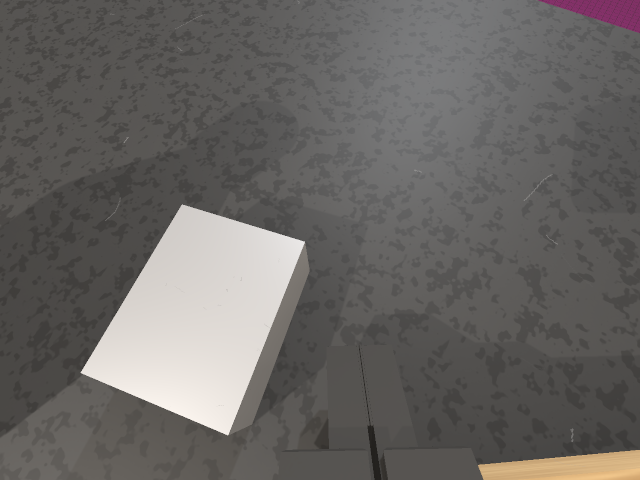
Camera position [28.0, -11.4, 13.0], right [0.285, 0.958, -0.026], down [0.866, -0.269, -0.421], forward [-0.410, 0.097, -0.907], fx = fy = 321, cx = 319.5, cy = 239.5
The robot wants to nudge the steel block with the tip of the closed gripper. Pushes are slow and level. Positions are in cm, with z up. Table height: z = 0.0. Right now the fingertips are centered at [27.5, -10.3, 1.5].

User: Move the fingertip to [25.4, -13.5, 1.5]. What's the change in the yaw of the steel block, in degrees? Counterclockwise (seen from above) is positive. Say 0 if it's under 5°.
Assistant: 0
